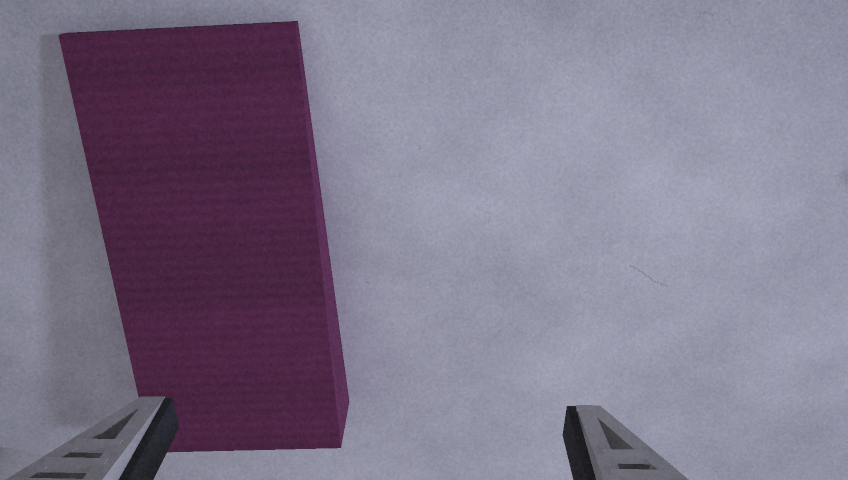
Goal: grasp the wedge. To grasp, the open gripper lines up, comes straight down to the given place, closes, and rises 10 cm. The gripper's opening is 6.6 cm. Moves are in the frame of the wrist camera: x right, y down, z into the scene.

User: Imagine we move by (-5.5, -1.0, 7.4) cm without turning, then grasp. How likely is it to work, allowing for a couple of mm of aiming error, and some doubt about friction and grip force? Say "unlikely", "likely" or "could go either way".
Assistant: unlikely

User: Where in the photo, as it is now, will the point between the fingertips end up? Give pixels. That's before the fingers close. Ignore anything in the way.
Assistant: (199, 308)

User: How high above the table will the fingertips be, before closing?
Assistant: 0.9 cm

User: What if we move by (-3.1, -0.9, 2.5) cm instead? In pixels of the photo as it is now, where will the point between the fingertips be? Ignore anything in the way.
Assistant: (230, 338)

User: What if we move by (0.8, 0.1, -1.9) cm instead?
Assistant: (412, 460)
